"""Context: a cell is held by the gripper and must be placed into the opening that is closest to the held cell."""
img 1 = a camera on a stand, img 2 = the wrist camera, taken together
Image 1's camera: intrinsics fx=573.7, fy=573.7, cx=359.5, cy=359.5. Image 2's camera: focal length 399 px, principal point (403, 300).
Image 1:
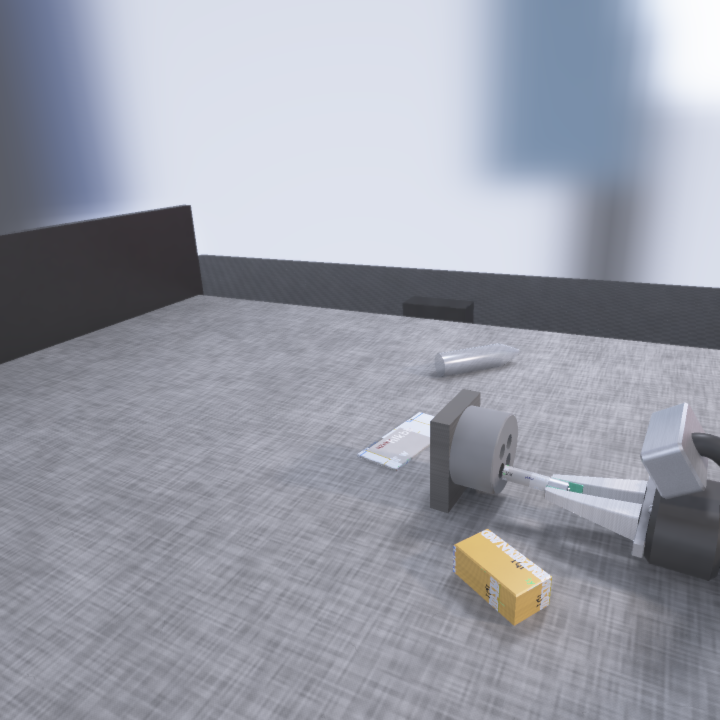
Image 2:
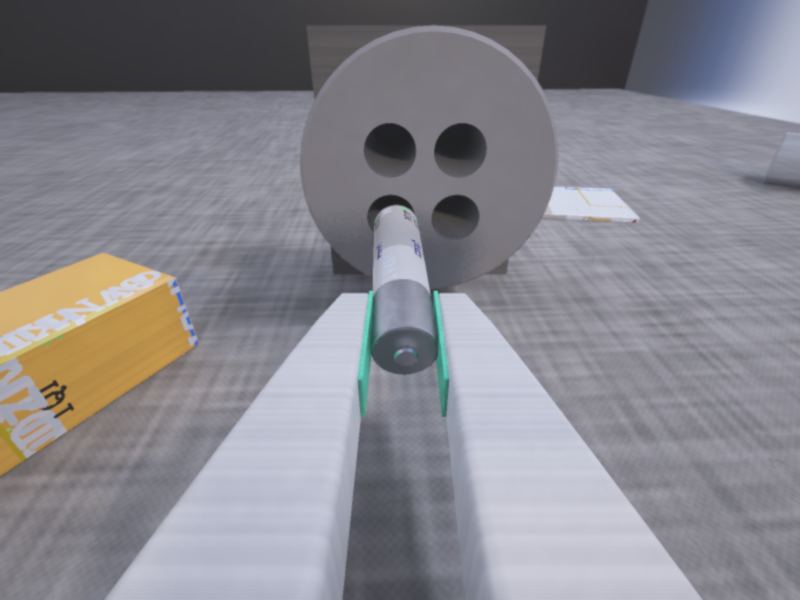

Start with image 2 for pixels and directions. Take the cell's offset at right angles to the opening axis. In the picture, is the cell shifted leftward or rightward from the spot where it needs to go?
It's shifted rightward.
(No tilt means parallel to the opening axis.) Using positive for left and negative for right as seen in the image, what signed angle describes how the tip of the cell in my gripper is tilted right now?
3°
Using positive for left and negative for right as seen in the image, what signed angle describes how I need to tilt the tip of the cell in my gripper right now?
-3°
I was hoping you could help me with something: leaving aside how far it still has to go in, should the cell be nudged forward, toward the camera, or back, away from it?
forward
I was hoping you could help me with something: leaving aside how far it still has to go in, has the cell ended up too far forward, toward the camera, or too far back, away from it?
back
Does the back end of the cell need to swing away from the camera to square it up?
No
